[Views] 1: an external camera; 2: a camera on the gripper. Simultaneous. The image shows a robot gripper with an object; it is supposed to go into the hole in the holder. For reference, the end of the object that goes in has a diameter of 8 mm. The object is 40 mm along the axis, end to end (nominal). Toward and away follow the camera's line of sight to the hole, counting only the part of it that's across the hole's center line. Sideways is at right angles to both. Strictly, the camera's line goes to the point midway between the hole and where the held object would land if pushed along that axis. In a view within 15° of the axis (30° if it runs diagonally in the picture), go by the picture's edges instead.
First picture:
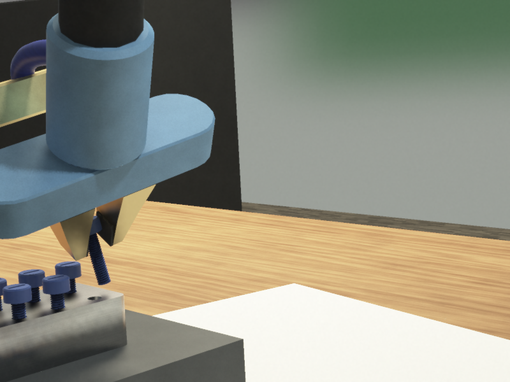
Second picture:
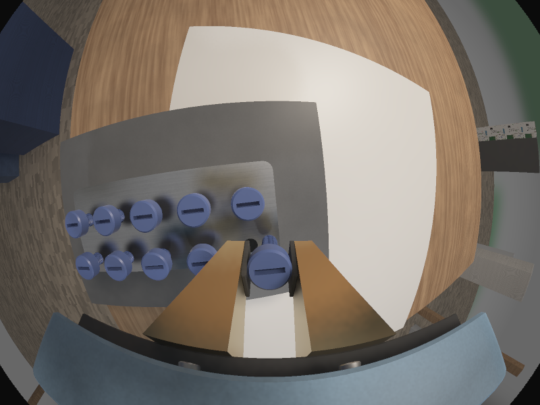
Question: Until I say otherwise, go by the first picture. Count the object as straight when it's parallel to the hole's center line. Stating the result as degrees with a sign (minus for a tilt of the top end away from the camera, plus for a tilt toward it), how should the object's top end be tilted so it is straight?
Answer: -3°

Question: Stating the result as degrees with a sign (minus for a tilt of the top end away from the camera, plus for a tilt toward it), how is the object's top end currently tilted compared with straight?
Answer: +3°

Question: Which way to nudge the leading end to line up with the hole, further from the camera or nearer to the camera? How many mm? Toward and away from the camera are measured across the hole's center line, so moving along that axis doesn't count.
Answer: Nearer, 8 mm

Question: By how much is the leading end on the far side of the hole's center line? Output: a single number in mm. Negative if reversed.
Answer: 8

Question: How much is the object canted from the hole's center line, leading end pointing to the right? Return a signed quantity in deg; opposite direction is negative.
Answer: 12
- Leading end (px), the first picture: (104, 282)
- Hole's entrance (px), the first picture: (94, 298)
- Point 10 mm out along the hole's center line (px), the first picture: (93, 281)
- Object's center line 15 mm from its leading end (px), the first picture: (97, 259)
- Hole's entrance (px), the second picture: (250, 245)
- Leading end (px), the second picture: (269, 242)
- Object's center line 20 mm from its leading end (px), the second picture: (269, 253)
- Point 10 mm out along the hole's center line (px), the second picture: (252, 251)
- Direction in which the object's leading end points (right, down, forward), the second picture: [0.00, -0.03, 1.00]
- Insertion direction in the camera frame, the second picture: [-0.20, -0.09, 0.98]
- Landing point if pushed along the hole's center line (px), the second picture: (267, 238)
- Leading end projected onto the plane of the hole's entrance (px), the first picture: (105, 294)
